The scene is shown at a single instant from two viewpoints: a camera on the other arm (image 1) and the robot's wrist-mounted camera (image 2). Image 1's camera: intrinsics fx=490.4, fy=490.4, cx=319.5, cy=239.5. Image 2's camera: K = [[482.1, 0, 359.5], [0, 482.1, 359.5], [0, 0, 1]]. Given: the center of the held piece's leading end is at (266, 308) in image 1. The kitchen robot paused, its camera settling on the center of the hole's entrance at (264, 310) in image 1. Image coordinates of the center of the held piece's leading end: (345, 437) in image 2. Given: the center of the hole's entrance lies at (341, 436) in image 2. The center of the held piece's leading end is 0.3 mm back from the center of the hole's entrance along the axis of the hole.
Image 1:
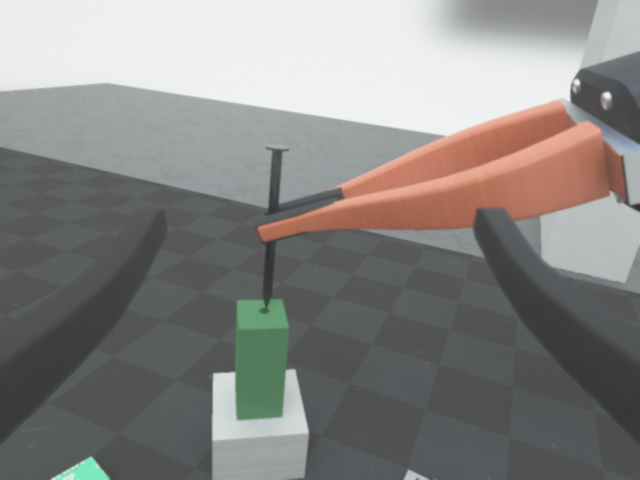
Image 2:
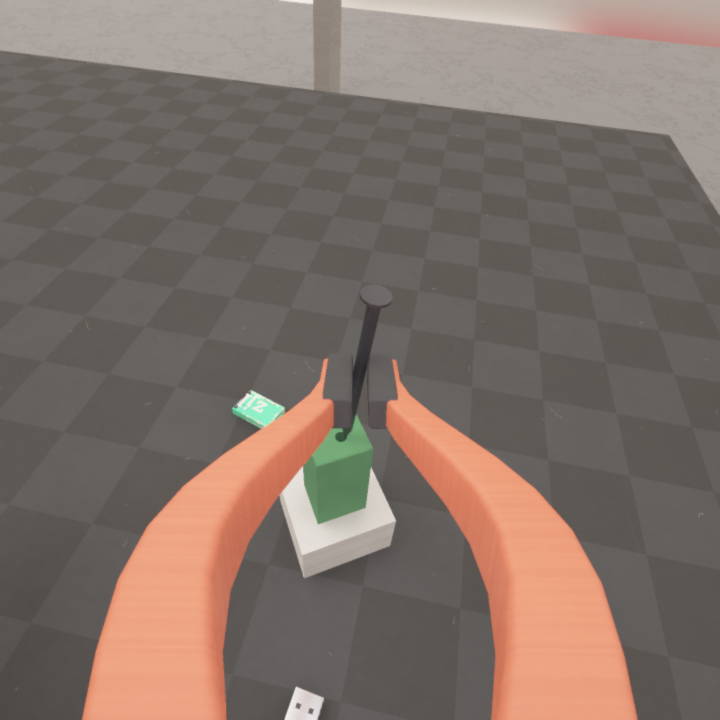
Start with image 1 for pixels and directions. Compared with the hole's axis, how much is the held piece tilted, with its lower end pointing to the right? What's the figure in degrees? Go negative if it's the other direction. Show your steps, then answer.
Lower end at (266, 308)
50 mm back along its center line: (273, 199)
If it were straight, that would be at (271, 202)
The difference has a component of 2.4 px to the right
At about 2.46 px/mm, that's 2.4 / 2.46 = 1.0 mm
Its top leans asin(1.0 / 50) = 1° that way, so its lower end points to the left
Answer: -1

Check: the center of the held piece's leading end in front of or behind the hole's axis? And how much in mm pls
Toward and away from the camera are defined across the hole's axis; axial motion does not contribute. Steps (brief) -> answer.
Image 1: lower end at (266, 308), hole at (264, 310)
Image 2: lower end at (345, 437), hole at (341, 436)
Let g be the gap along the axis, d the offset away from image 1's camera, and s the offset to the right in image 1
s ≈ 0.7 mm
In image 1 it looks 1.0 mm out along the axis: 0.85 g + 0.53 d = 1.0
In image 2 it looks 1.6 mm across the axis (right is positive): 0.96 d + 0.27 s = 1.6
Solving: g = 0.3 mm, d = 1.5 mm
Answer: Behind, 1.5 mm

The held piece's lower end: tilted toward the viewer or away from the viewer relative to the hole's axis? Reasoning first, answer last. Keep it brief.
If it were straight, the held piece would be seen about 58° from end-on
It's seen about 64° from end-on
Its top leans 64 - 58 = 6° away from the viewer, so its lower end points toward the viewer
Answer: Toward
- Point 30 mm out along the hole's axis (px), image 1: (267, 249)
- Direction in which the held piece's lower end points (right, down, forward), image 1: [-0.10, 0.95, 0.31]
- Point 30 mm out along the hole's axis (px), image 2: (343, 387)
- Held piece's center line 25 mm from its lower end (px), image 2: (354, 397)
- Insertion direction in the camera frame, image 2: [-0.05, 0.69, 0.72]
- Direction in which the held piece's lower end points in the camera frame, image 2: [-0.15, 0.69, 0.71]
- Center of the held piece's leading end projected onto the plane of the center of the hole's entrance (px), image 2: (345, 437)
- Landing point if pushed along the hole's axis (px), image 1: (266, 309)

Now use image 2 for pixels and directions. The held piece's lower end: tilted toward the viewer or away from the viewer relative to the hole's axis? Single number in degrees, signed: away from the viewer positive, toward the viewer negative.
0
